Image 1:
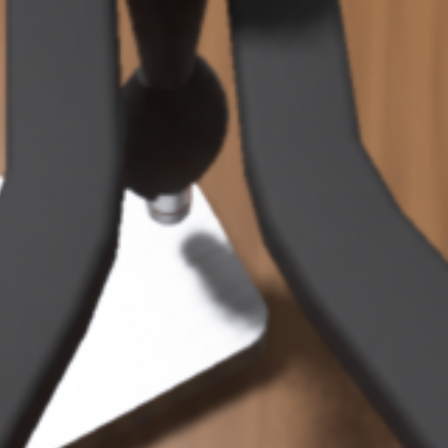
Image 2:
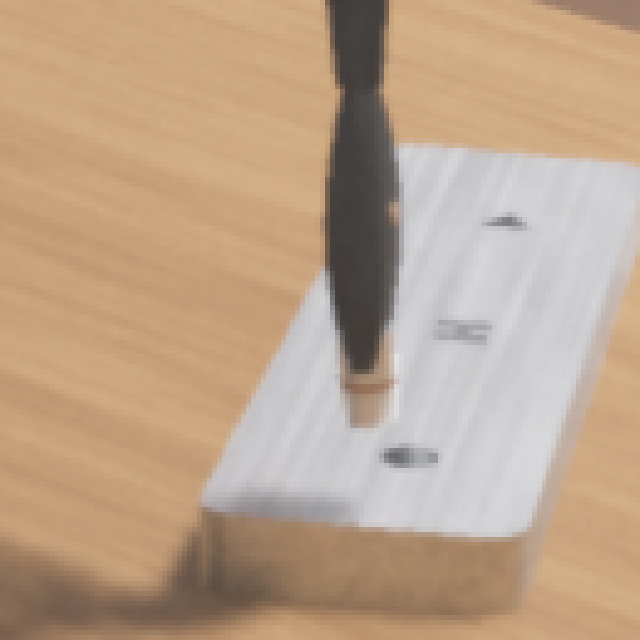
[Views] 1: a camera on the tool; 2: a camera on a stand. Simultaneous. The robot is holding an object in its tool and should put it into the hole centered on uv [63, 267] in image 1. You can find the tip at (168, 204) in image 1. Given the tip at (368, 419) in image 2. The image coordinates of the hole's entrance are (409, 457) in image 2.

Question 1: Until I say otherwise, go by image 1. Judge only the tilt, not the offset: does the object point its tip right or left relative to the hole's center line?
Left
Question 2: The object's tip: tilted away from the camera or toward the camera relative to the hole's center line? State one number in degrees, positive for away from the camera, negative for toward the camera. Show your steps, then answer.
Tip at (168, 204)
30 mm back along its center line: (167, 50)
If it were straight, that would be at (149, 32)
The difference has a component of 20.7 px toward the camera
At about 12.45 px/mm, that's 20.7 / 12.45 = 1.7 mm
Its back end leans asin(1.7 / 30) = 3° that way, so its tip points away from the camera
=> 3
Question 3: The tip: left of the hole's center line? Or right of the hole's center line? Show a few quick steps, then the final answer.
Tip at (168, 204), hole at (63, 267)
Gap along the axis ≈ 7.1 mm
Pushed straight in, it lands at (171, 235)
Its miss has a component of 112.2 px right
Scale that way ≈ 10.8 px/mm
Offset = 112.2 / 10.8 = 10.4 mm
=> Right
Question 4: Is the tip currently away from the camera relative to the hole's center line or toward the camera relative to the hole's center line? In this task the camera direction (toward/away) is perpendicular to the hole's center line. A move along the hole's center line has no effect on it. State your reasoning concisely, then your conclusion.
Image 1: tip at (168, 204), hole at (63, 267)
Image 2: tip at (368, 419), hole at (409, 457)
Let g be the gap along the axis, d the offset away from image 1's camera, and s the offset to the right in image 1
s ≈ 10.4 mm
In image 1 it looks 2.4 mm out along the axis: 0.37 g + 0.92 d - 0.1 s = 2.4
In image 2 it looks 2.8 mm out along the axis: 0.92 g - 0.15 d - 0.35 s = 2.8
Solving: g = 7.1 mm, d = 0.9 mm
=> Away
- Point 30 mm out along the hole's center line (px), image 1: (18, 120)
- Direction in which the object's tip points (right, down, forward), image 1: [0.00, 0.47, 0.88]
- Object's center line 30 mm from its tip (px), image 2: (358, 50)
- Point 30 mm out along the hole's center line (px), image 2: (426, 103)
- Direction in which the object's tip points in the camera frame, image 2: [-0.04, 0.94, 0.35]
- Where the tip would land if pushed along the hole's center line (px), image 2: (364, 503)
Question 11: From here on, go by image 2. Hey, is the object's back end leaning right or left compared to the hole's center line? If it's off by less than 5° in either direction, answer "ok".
ok
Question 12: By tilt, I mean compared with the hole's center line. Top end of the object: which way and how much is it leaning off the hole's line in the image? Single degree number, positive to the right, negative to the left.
-4°
